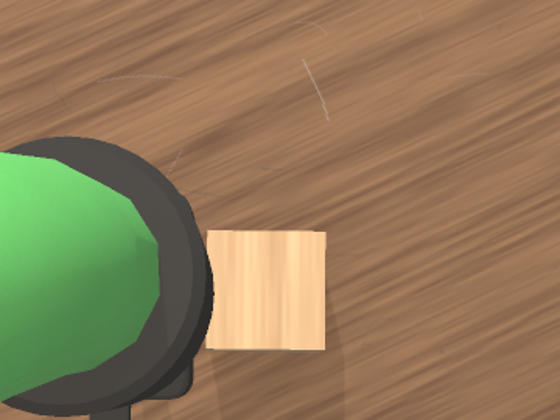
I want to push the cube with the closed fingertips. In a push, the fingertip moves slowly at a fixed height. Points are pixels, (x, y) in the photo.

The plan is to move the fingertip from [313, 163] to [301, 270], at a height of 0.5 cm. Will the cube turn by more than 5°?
Yes
